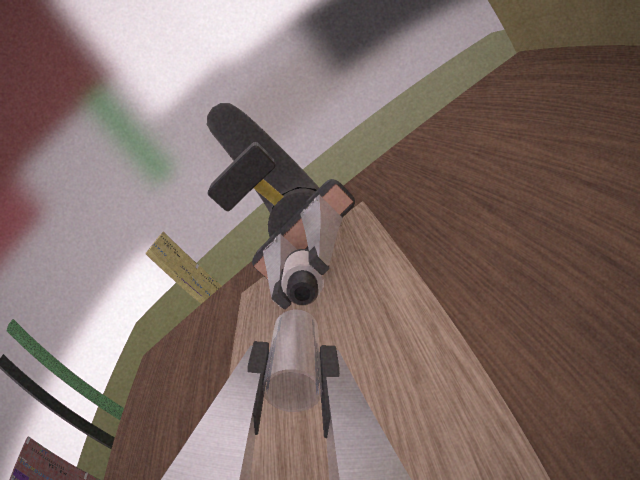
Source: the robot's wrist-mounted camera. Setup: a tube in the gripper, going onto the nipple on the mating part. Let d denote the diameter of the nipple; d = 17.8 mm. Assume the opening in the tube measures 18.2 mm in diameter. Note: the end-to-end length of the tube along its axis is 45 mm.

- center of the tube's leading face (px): [296, 328]
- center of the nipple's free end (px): [302, 293]
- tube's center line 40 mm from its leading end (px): [292, 383]
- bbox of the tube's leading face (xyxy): [274, 309, 317, 346]
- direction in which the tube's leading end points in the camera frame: [-0.04, -0.23, 0.97]
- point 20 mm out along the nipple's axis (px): [302, 311]
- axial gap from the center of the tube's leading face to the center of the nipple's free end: 26.5 mm
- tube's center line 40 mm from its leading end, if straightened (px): [293, 385]
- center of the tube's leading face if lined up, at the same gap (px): [302, 317]
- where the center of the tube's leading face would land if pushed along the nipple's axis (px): [297, 303]
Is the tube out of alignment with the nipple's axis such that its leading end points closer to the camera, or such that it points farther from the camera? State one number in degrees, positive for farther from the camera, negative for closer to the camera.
1.6
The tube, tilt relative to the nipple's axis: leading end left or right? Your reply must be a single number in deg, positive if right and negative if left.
0.6
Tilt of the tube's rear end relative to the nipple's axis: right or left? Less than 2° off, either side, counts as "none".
none
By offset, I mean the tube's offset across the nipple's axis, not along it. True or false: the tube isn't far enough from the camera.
False
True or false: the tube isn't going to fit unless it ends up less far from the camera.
True
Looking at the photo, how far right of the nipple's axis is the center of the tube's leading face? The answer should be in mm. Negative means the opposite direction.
-2.5
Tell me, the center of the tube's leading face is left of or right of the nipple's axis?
left
